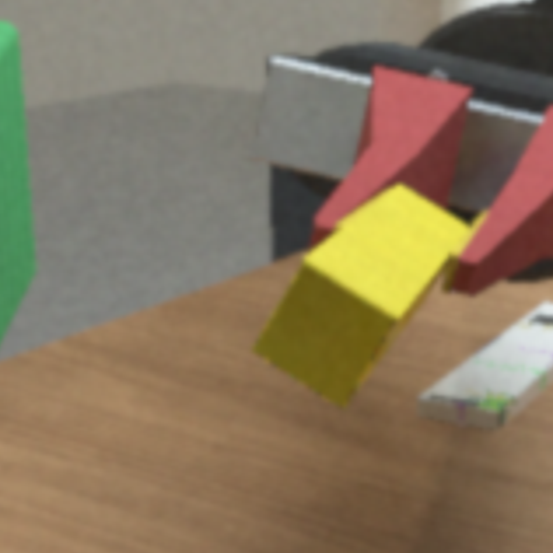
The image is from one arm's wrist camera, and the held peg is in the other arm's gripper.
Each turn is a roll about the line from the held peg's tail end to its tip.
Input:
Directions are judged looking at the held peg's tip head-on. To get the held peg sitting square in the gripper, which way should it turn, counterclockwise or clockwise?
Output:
counterclockwise
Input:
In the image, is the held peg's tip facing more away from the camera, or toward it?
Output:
toward
